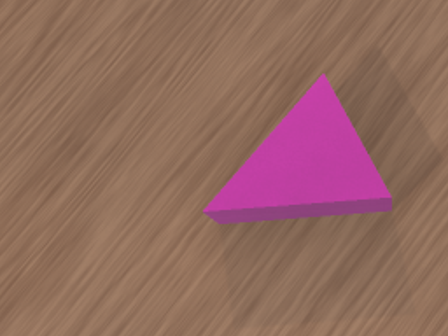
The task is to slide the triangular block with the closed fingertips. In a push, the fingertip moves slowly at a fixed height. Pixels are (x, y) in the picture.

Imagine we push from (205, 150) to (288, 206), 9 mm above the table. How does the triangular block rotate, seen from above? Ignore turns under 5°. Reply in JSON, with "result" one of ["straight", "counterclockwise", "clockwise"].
{"result": "counterclockwise"}
